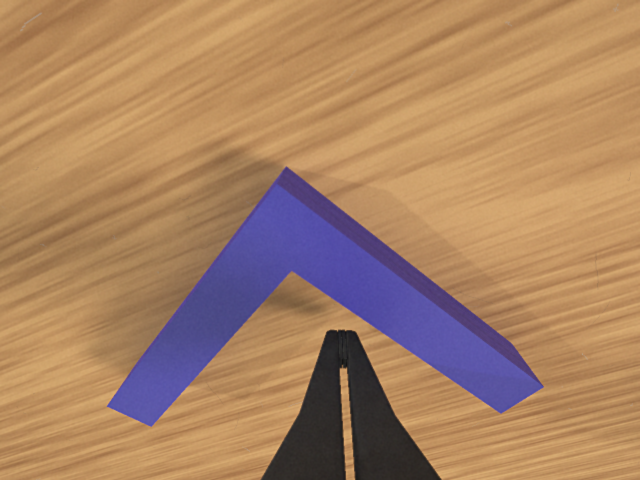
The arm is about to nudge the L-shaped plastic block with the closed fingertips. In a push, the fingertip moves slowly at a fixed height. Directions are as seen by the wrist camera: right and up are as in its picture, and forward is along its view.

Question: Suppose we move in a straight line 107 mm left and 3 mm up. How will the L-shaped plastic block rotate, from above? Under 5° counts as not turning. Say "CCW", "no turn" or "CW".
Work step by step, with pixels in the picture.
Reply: The push goes from (341, 334) to (104, 327).
In the picture, it goes mostly left.
The center of mass is at (309, 311).
The push's line passes below the center of mass.
Pushing left, below the center of mass, turns it clockwise.
Answer: CW
